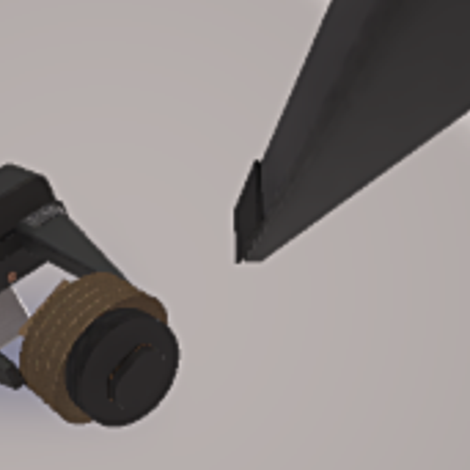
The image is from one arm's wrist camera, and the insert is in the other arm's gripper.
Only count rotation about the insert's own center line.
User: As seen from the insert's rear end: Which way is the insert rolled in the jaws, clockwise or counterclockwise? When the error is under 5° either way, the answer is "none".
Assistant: clockwise

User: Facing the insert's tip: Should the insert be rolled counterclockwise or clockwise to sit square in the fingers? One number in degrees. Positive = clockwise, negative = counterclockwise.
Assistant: +18

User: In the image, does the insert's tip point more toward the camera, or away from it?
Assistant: toward

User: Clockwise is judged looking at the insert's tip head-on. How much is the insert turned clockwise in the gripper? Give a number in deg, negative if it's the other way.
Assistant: -18

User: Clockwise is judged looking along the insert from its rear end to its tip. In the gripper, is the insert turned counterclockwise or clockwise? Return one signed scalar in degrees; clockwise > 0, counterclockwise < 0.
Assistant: +18
